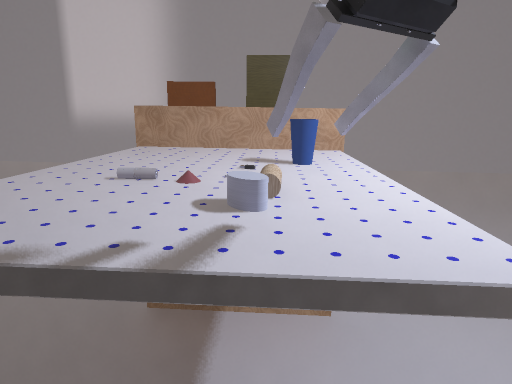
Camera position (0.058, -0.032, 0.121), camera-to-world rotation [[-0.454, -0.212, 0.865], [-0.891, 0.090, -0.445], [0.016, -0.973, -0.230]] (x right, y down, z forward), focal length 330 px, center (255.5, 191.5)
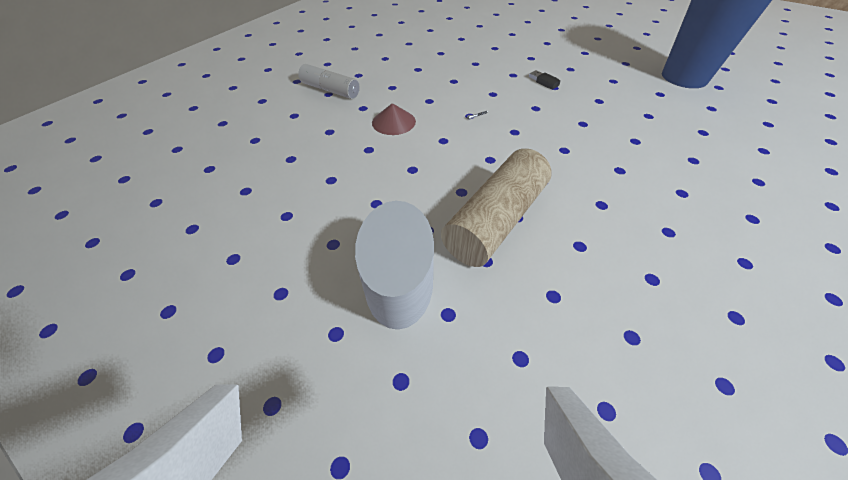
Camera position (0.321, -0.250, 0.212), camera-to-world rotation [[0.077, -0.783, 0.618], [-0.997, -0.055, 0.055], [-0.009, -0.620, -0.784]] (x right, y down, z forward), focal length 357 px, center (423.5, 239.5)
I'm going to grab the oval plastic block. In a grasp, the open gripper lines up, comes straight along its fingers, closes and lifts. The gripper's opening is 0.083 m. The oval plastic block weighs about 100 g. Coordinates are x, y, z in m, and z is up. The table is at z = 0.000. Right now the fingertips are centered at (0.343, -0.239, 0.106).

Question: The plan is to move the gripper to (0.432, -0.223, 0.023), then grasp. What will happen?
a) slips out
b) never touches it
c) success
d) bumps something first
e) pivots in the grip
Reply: c

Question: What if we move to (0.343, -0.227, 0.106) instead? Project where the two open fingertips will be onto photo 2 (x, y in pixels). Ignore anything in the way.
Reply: (198, 410) and (501, 412)

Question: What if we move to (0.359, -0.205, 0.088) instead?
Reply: (185, 371) and (425, 372)

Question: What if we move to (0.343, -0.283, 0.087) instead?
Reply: (405, 441) and (677, 444)

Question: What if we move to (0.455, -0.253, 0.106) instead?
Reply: (365, 155) and (544, 154)

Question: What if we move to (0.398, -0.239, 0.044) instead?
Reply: (333, 326) and (498, 327)

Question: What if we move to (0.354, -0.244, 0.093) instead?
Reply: (286, 390) and (546, 392)

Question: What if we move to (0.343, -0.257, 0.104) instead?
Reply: (307, 421) and (609, 423)

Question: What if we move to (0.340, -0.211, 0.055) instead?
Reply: (221, 449) and (438, 450)
